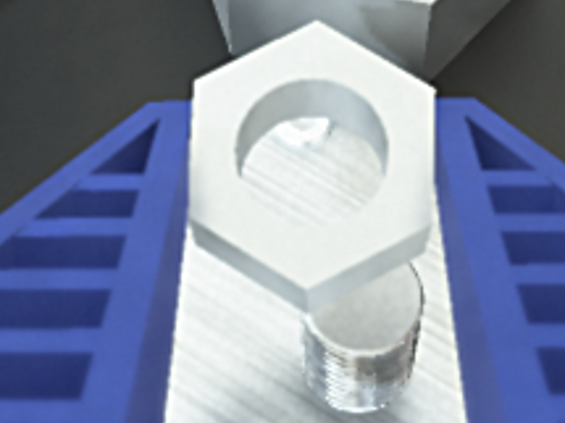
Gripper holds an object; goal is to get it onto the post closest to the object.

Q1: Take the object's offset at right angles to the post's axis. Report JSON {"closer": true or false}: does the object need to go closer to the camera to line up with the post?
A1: {"closer": true}
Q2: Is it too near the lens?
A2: No
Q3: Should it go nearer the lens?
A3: Yes
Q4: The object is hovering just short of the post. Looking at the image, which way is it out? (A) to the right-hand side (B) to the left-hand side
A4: B
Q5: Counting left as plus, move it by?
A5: -5.0 mm
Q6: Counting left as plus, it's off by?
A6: 5.0 mm
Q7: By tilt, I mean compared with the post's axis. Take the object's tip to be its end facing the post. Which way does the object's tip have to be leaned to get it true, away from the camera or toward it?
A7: Toward
